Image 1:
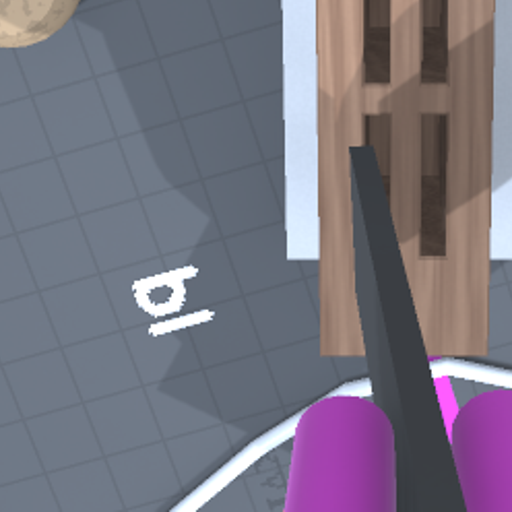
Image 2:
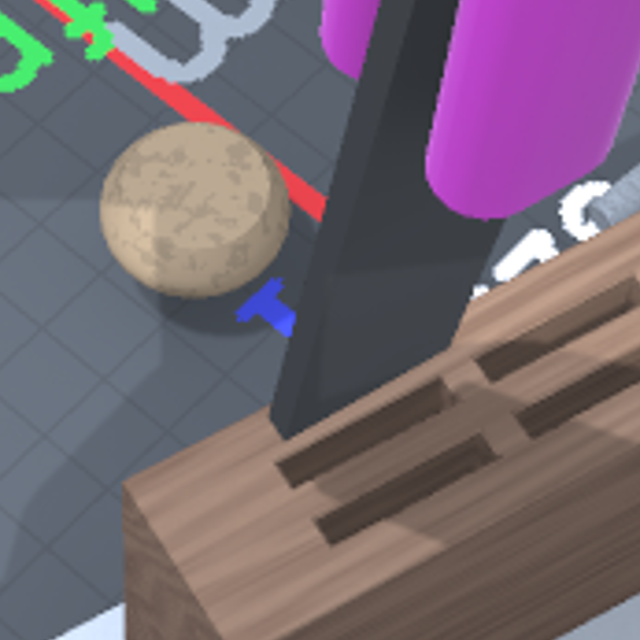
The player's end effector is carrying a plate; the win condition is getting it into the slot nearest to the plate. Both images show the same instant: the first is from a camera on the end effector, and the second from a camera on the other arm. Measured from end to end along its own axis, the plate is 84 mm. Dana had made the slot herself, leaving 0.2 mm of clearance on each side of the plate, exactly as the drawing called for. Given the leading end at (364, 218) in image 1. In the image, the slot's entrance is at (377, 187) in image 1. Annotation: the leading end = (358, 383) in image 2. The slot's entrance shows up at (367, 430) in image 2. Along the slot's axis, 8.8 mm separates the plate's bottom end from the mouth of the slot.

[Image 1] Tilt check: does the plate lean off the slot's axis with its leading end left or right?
left
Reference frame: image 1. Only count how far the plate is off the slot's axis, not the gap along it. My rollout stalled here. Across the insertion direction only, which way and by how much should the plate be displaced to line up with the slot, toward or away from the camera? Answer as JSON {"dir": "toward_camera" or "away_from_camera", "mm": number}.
{"dir": "toward_camera", "mm": 1.3}
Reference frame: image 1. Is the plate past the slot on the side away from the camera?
Yes
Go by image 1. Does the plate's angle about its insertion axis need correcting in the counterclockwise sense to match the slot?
No.
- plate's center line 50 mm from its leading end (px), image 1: (402, 409)
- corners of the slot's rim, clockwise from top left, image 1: (364, 115), (389, 115), (389, 257), (364, 257)
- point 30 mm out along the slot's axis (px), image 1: (373, 276)
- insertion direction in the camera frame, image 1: [-0.02, -0.23, 0.97]
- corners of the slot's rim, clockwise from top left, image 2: (276, 461), (441, 374), (458, 399), (293, 487)
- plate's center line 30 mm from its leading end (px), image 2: (409, 242)
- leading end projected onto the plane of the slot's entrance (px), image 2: (350, 424)
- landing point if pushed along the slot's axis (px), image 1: (365, 195)
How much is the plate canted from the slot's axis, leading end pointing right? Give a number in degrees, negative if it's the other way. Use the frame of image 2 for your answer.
-4
